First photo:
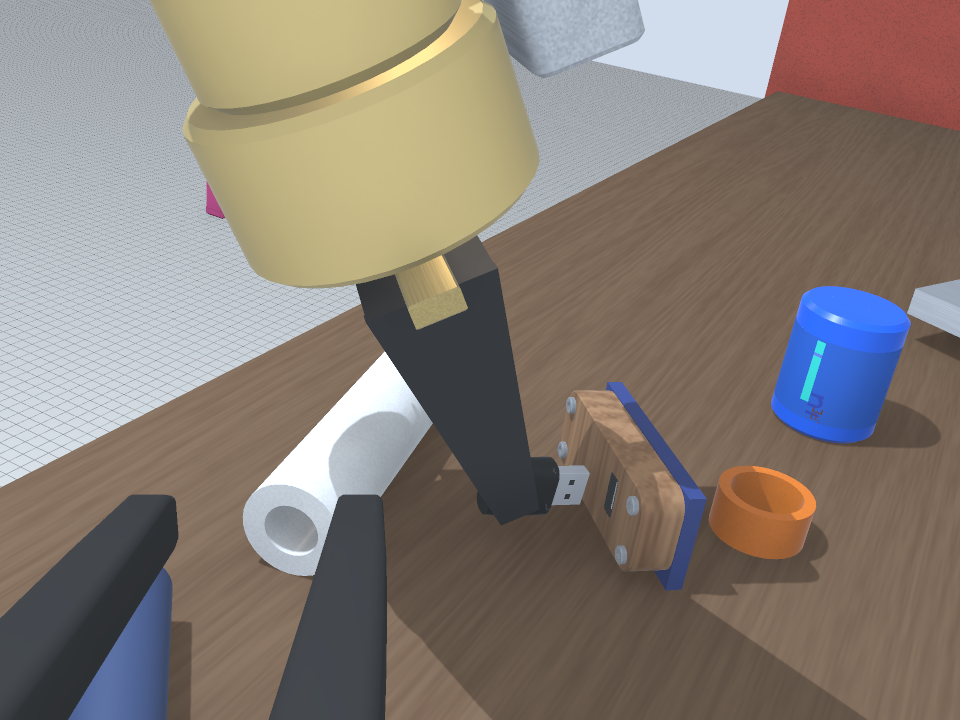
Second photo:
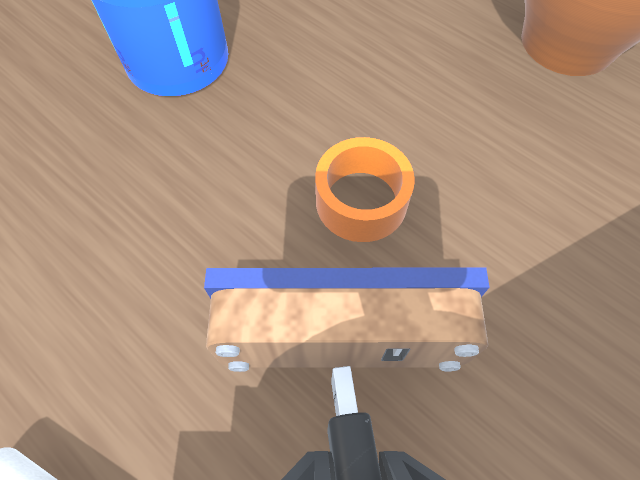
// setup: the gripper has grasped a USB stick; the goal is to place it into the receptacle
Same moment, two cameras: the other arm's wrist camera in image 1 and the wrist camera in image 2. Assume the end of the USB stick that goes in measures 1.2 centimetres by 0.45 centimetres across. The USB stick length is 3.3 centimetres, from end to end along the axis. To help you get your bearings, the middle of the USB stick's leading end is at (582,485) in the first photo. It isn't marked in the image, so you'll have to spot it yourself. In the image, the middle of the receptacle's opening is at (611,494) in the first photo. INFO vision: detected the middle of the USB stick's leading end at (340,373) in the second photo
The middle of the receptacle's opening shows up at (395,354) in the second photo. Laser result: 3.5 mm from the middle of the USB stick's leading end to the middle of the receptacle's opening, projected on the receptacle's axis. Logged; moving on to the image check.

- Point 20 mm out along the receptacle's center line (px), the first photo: (548,496)
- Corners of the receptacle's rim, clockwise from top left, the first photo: (611,472), (618,482), (610,517), (604,507)
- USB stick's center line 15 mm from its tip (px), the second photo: (349,434)
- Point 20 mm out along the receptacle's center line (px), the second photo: (400,439)
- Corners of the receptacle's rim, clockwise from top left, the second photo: (387,348), (409,348), (401,360), (381,360)
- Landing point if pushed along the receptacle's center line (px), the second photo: (340,360)
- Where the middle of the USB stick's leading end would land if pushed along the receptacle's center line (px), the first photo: (592,484)
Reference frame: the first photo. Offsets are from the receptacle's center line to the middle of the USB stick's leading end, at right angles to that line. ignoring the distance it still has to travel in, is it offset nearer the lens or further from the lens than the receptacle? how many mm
further from the lens, 15 mm
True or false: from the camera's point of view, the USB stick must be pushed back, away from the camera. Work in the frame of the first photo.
False
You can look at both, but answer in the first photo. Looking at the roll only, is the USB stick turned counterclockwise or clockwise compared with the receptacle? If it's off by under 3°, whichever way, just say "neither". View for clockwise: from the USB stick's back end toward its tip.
neither
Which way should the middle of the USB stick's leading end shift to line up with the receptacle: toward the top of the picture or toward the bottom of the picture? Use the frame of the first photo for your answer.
Down
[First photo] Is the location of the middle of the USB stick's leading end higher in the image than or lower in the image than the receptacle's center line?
Higher
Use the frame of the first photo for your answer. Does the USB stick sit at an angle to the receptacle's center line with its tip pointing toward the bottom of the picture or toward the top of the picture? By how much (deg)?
0°
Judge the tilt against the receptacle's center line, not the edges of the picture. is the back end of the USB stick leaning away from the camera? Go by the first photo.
no
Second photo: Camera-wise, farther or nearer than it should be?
Farther
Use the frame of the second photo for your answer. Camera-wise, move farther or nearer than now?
Nearer
